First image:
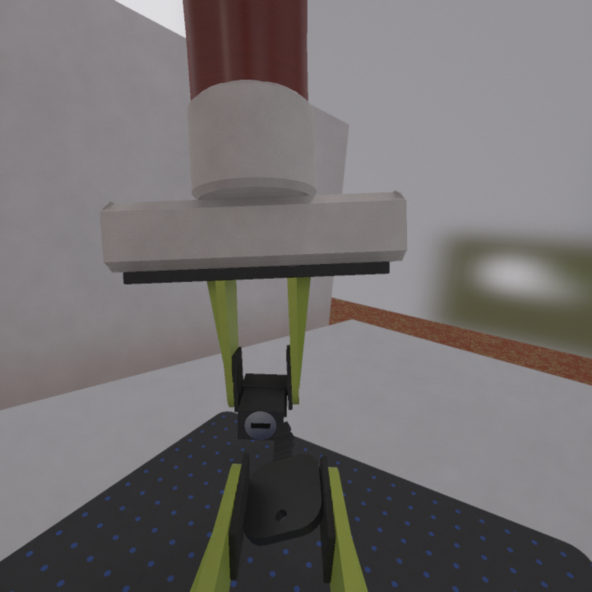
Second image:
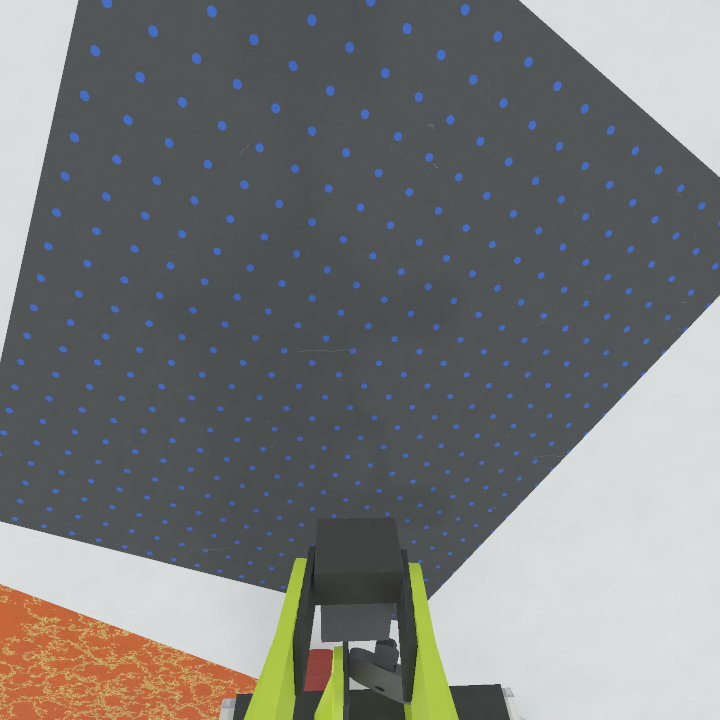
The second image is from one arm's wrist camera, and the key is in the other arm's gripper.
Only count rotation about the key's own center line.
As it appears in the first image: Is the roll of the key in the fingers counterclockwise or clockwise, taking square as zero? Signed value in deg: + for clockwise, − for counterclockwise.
-22

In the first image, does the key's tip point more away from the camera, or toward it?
away

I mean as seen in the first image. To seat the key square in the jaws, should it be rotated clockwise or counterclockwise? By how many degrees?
clockwise, 22°
